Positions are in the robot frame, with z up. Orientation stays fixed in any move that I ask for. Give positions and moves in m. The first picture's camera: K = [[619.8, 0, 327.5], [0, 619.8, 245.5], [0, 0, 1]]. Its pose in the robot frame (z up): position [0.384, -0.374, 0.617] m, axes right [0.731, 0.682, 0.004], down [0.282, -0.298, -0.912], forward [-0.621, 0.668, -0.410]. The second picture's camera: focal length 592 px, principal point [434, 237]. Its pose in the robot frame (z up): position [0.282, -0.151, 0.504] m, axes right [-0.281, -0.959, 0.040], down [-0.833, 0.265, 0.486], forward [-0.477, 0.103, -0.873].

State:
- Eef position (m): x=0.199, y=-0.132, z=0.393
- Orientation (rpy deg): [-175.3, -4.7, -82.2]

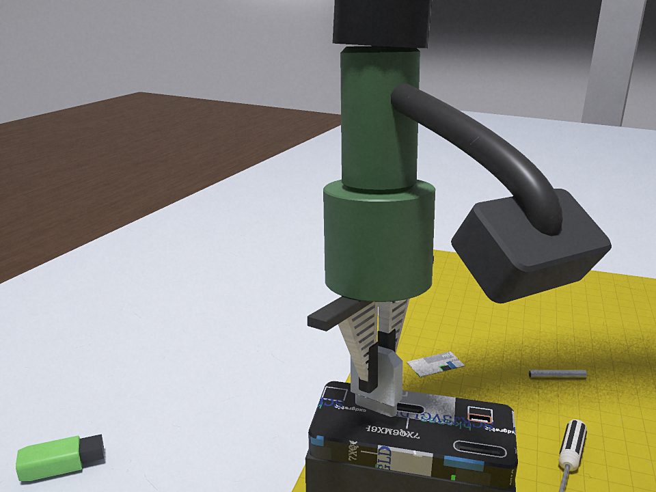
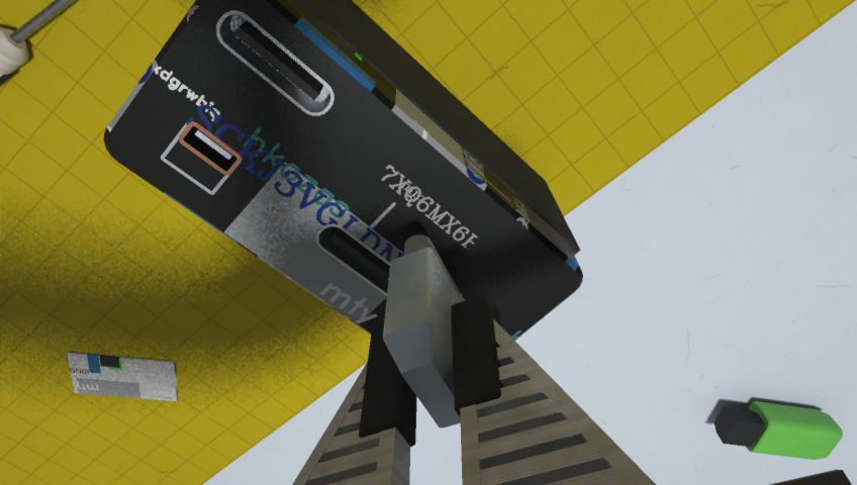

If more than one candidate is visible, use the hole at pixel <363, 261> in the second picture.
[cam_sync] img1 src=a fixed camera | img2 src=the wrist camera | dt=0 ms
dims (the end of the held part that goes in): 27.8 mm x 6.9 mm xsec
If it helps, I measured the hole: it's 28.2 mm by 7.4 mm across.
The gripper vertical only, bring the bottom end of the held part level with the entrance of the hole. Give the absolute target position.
x=0.199, y=-0.132, z=0.386

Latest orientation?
[-175.3, -4.7, -82.2]
